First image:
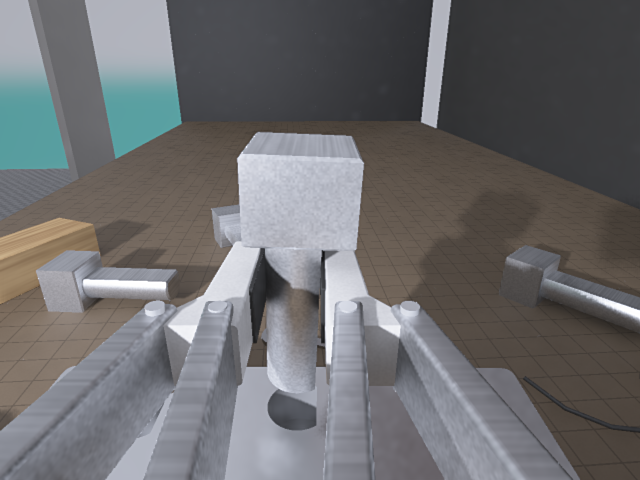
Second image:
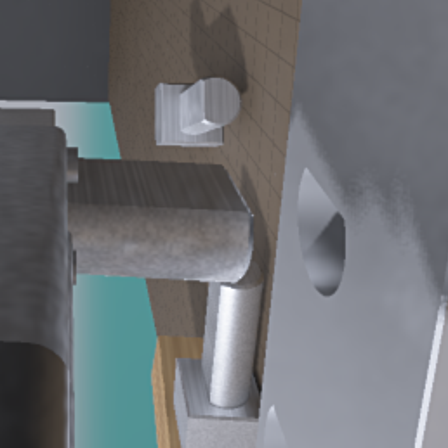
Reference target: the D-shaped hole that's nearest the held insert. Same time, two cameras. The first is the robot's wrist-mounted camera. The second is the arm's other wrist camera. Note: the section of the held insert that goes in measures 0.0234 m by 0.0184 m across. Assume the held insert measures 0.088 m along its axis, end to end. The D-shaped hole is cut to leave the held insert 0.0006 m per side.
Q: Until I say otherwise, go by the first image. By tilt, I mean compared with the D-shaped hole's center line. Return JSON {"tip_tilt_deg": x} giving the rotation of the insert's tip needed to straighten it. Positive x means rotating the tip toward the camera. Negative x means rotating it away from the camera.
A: {"tip_tilt_deg": 2}

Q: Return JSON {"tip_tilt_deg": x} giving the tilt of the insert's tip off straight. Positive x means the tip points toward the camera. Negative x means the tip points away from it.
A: {"tip_tilt_deg": -2}

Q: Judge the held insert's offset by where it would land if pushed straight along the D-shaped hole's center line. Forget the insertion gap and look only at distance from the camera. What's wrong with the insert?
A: Too far from the camera.

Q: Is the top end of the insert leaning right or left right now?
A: Right

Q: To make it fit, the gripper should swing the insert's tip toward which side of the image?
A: Right

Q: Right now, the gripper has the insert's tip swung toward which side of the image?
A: Left
